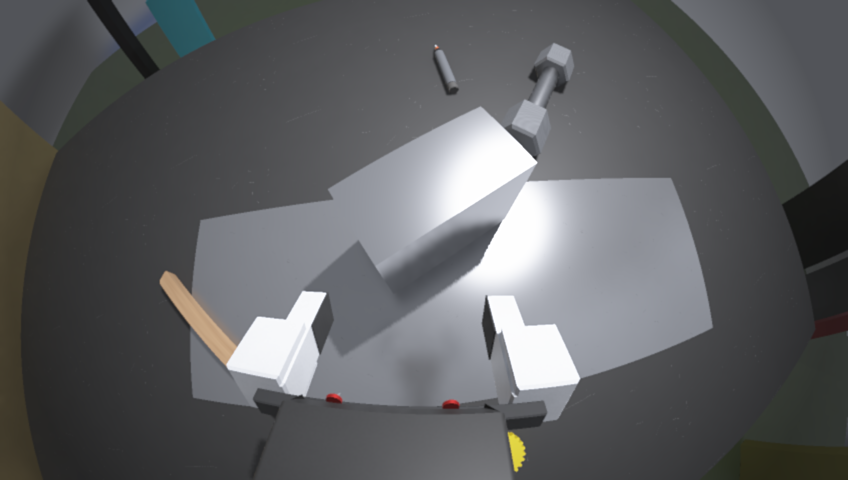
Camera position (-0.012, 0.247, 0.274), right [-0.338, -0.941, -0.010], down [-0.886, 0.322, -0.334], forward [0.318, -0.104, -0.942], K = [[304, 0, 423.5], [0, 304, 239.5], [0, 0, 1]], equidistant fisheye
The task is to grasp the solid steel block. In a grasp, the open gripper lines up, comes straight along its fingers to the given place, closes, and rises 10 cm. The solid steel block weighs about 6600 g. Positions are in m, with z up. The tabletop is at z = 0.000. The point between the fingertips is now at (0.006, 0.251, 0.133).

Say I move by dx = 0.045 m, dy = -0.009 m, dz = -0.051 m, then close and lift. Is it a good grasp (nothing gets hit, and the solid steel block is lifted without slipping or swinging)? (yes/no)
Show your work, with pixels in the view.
Open fingertips: (349, 248) and (457, 250)
Their height above the table: 0.082 m
Way in: clear.
The fingers overlap it by 0.024 m from their tips.
They meet a corner or a slope.
That's too steep for friction to hold.
Answer: no

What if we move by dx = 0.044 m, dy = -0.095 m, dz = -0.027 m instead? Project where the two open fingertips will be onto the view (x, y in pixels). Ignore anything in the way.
(473, 194) and (576, 198)

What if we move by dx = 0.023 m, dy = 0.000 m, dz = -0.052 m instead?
(345, 284) and (456, 286)

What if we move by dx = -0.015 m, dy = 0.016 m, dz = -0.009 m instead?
(316, 344) and (460, 351)

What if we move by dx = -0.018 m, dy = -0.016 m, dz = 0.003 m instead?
(373, 330) and (530, 330)

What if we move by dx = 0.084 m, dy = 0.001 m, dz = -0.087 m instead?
(337, 223) and (423, 224)

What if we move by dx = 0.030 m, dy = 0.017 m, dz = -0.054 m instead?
(320, 282) and (426, 286)

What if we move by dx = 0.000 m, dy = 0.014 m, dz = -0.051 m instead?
(335, 322) and (448, 326)

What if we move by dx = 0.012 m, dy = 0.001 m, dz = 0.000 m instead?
(323, 282) and (472, 285)
